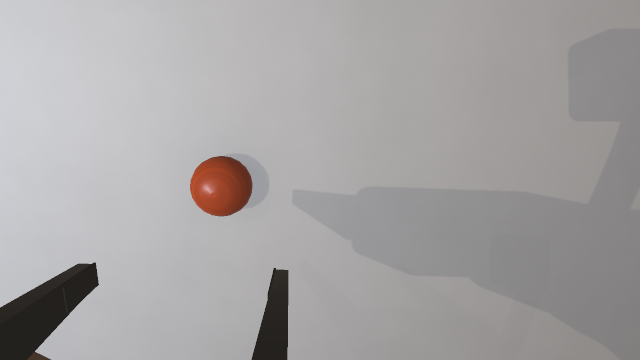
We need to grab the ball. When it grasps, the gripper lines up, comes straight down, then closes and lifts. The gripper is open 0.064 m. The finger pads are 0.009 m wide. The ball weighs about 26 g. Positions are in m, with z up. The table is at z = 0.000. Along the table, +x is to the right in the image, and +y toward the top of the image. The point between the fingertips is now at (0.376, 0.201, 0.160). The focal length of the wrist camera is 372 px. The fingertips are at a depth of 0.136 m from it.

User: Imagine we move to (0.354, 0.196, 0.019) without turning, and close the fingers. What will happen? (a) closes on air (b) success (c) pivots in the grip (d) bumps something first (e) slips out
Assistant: b

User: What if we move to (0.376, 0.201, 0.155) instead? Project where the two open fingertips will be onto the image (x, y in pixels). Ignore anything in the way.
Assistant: (104, 267) and (275, 272)

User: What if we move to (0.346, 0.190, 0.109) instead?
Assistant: (99, 242) and (226, 246)

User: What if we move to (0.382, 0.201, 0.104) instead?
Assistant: (172, 218) and (298, 222)

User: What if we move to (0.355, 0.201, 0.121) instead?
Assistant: (99, 231) and (238, 235)

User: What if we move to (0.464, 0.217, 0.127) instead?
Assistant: (337, 204) and (482, 208)

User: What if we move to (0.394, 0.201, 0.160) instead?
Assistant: (148, 273) and (324, 278)

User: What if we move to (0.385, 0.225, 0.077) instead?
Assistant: (192, 161) and (306, 165)
